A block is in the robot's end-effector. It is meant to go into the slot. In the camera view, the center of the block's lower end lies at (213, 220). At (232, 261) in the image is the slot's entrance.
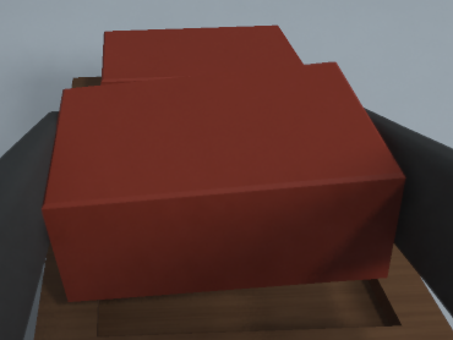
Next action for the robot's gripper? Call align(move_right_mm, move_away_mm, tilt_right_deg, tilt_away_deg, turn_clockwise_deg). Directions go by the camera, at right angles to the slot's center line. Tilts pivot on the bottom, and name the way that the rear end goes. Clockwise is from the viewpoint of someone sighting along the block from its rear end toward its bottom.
align(4.2, 1.2, 4, 6, -2)
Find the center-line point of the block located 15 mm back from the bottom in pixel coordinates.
(209, 161)
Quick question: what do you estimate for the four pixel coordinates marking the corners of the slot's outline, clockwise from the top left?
(101, 210), (337, 202), (402, 325), (96, 337)
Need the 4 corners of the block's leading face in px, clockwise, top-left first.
(84, 176), (327, 154), (382, 277), (72, 300)
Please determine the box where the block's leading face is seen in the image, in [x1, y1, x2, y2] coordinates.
[72, 154, 382, 300]
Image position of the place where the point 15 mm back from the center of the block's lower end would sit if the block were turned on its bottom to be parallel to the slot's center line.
(216, 156)
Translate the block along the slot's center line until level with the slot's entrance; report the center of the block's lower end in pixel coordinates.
(210, 263)
